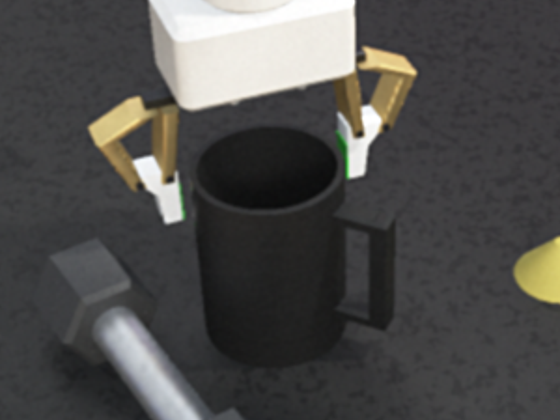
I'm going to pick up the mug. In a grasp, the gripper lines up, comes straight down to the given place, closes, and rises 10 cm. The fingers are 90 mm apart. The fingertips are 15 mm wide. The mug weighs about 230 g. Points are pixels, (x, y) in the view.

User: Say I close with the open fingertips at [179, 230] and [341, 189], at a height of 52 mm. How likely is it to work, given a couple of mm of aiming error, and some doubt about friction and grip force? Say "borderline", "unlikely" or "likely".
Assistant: borderline
